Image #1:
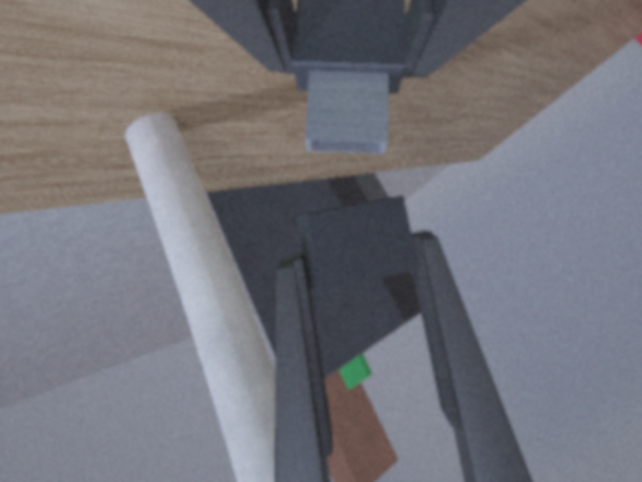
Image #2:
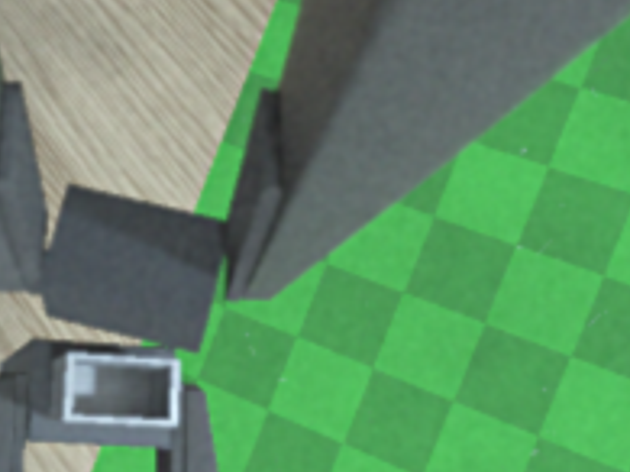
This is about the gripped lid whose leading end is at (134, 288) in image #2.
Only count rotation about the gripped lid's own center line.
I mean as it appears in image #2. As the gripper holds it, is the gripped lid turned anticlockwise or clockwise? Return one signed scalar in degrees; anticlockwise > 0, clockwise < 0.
-12

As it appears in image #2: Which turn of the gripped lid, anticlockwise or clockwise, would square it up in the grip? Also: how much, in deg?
12° anticlockwise

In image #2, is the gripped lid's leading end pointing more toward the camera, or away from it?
Away
